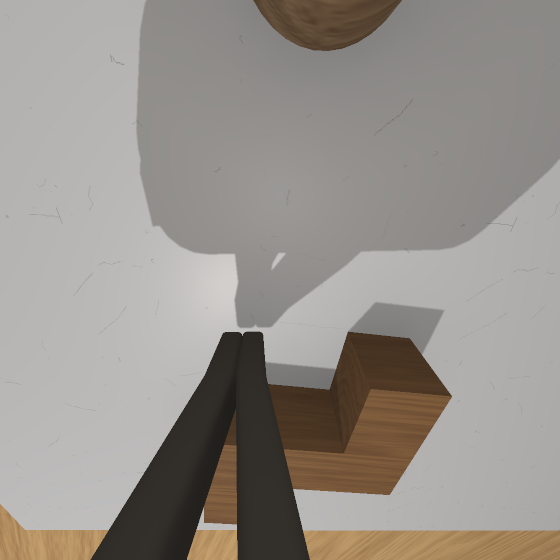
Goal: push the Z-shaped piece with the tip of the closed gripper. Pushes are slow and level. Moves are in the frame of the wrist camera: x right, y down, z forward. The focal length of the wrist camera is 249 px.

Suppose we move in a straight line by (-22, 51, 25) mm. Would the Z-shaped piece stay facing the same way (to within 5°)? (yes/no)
no
